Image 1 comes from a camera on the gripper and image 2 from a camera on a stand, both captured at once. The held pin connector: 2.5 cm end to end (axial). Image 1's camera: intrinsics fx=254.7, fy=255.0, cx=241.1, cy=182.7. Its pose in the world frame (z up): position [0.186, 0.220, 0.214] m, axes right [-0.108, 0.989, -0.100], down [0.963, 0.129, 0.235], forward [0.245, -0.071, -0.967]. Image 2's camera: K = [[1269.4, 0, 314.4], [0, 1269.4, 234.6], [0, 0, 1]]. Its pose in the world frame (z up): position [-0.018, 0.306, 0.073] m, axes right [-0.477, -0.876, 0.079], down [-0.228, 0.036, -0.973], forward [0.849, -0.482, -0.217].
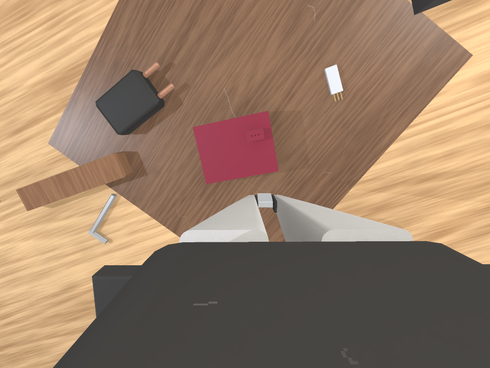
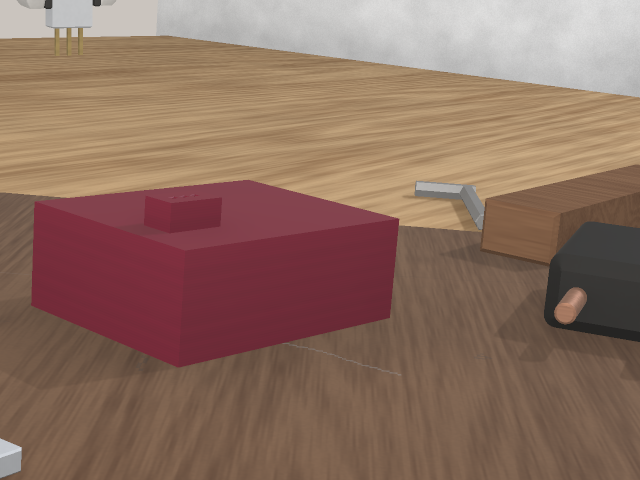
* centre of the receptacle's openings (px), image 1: x=255, y=135
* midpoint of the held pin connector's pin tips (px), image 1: x=263, y=193
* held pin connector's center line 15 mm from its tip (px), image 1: x=264, y=199
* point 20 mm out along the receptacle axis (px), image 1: x=253, y=137
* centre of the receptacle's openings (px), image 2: x=184, y=196
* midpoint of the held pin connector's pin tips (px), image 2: x=68, y=55
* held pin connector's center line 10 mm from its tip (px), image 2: x=68, y=5
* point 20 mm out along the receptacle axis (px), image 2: x=190, y=89
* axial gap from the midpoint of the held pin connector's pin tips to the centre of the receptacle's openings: 22.1 mm
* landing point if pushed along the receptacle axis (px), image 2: x=64, y=162
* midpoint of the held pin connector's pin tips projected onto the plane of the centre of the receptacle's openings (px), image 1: x=264, y=185
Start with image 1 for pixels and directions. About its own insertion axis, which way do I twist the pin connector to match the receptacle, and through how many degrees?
Counterclockwise, through 10.9 degrees.
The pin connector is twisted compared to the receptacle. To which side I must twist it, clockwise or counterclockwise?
Counterclockwise
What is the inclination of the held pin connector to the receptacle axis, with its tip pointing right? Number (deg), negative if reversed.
-2.6
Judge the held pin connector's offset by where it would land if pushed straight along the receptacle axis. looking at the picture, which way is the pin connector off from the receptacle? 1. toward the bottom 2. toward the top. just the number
1
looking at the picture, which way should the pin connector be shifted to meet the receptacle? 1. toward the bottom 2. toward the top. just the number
2
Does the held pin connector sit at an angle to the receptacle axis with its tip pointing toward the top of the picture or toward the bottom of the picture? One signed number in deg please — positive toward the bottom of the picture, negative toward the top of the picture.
+1.1
